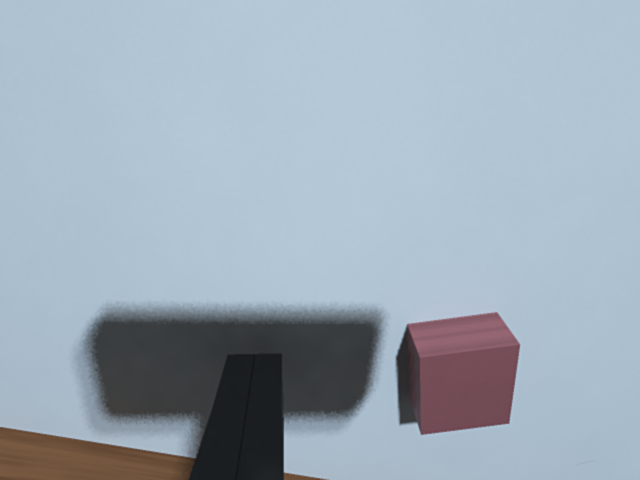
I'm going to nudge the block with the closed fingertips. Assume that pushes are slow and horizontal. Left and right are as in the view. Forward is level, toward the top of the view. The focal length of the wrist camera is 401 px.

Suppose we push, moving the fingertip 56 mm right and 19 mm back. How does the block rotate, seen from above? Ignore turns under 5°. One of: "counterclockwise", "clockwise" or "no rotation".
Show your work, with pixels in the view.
The push goes from (257, 377) to (475, 420).
In the view, it goes mostly right.
The center of mass is at (458, 374). Projected to the push's height, it's at (461, 379).
The push's line passes below the center of mass.
Pushing right, below the center of mass, turns it counterclockwise.
Answer: counterclockwise
